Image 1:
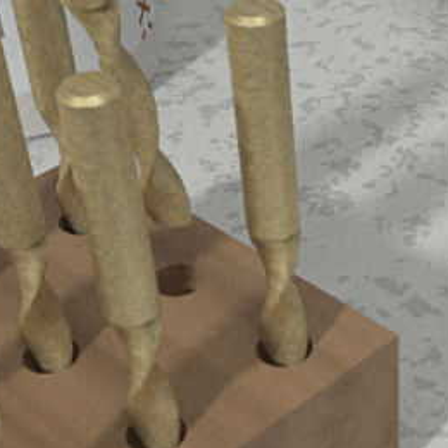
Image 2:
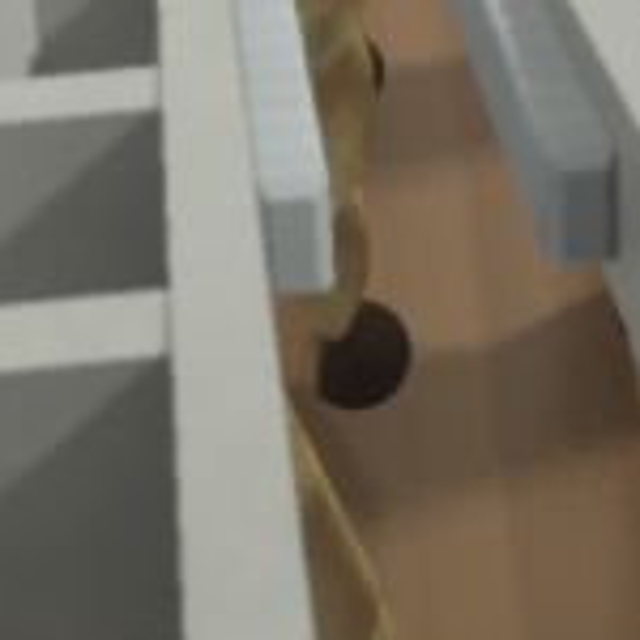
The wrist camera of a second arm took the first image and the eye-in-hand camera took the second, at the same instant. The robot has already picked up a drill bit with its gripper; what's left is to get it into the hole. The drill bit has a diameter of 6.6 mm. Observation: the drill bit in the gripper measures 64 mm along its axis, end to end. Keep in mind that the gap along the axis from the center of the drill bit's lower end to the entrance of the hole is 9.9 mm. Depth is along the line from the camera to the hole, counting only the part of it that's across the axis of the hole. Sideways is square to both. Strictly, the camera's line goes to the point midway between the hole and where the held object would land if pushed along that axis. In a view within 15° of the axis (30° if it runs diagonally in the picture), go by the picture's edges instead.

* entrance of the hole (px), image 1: [177, 280]
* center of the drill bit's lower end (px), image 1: [171, 218]
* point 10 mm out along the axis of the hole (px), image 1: [168, 221]
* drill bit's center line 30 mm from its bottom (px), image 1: [103, 34]
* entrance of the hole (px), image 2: [356, 353]
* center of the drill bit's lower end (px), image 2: [318, 294]
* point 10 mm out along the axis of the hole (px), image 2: [329, 287]
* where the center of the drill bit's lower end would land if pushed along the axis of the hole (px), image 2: [346, 360]
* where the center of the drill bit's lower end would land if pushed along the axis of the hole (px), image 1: [180, 276]
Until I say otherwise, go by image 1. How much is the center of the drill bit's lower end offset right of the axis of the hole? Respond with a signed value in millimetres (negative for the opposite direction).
0.4
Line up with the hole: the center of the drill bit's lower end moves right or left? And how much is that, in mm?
left, 0.4 mm
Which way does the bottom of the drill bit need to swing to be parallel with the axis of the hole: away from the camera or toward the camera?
toward
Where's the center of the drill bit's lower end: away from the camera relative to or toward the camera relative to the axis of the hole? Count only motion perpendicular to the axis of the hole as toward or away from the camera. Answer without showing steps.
away
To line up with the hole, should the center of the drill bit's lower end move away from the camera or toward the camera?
toward
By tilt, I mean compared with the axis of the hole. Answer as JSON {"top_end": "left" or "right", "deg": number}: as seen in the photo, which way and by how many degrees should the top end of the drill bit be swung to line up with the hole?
{"top_end": "right", "deg": 9}
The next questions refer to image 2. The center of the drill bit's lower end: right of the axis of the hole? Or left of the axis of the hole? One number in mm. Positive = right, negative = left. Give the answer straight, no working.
-0.8
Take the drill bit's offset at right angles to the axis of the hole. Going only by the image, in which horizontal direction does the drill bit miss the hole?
Leftward
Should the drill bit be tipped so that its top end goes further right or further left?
left
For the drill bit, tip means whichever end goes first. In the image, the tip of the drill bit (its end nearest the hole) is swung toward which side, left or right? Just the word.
left
